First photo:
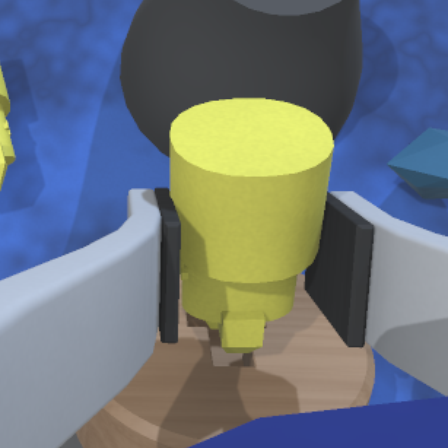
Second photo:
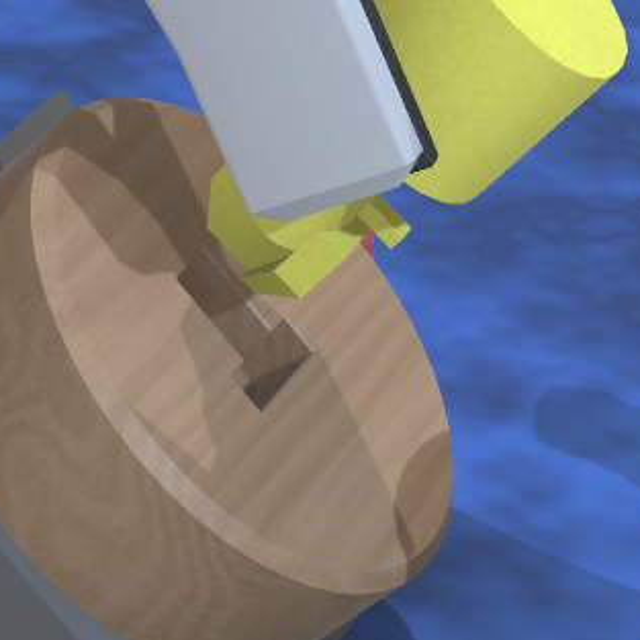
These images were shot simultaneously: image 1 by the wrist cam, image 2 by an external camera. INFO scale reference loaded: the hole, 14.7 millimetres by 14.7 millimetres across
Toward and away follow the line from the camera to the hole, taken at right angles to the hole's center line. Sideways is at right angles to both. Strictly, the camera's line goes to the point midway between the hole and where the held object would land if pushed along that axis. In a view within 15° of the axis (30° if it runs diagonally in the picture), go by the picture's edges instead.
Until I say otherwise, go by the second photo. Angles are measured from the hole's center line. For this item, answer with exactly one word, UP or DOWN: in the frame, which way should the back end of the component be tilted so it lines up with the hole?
DOWN
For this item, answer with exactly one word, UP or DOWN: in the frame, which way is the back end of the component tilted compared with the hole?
UP
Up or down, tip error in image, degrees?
Down 4°
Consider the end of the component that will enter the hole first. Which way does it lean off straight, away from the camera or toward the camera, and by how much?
Toward the camera, 2°
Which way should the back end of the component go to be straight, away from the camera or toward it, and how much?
Toward the camera, 2 degrees.
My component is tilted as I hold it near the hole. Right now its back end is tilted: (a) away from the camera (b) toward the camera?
a
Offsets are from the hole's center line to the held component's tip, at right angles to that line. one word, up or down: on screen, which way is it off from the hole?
up
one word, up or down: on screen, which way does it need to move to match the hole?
down
